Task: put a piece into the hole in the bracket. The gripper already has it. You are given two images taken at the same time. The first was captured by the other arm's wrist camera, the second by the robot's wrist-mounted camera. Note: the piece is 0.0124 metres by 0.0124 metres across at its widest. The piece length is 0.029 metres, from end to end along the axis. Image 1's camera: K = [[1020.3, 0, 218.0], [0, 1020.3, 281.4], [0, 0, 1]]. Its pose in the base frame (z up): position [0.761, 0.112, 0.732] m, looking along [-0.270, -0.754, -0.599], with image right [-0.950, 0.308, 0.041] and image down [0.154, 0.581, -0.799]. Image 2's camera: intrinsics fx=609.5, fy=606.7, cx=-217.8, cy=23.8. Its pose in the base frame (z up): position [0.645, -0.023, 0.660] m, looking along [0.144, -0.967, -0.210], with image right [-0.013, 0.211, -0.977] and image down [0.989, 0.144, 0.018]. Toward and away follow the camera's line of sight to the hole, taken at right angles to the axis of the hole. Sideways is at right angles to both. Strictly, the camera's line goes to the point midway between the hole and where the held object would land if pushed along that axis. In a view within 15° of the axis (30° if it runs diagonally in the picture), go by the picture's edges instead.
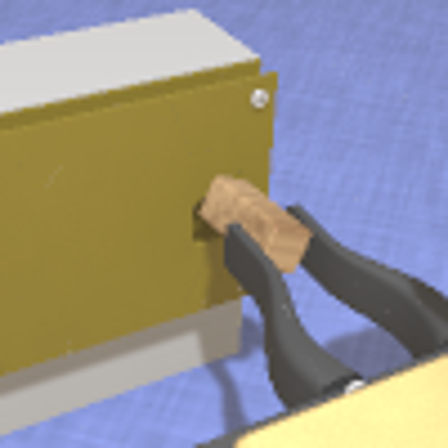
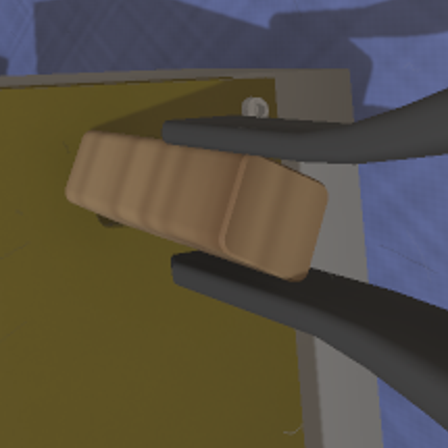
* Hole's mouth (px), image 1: (216, 217)
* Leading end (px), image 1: (224, 198)
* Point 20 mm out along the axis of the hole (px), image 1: (255, 255)
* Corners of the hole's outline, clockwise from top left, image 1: (194, 201), (239, 189), (237, 232), (193, 245)
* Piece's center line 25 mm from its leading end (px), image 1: (276, 242)
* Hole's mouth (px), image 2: (132, 181)
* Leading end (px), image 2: (105, 175)
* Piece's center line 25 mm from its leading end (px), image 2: (243, 209)
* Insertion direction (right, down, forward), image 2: [-0.21, 0.07, 0.98]
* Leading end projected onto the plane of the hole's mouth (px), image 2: (101, 174)
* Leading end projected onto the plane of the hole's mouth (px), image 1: (222, 197)

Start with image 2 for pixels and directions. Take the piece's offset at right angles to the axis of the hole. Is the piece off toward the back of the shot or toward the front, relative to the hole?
Toward the front

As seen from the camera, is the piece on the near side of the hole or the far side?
near

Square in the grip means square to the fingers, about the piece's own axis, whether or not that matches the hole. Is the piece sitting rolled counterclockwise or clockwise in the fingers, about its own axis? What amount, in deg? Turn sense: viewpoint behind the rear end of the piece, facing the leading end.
Clockwise, 25 deg

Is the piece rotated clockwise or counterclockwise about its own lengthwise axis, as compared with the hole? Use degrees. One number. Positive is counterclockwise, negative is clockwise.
-25

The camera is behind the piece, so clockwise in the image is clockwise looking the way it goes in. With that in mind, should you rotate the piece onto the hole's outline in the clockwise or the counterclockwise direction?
Rotate it in the counterclockwise direction.

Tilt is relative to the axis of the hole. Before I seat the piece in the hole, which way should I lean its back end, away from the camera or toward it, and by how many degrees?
Away from the camera, by 3 degrees.

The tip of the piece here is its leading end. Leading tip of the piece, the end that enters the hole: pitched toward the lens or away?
Away
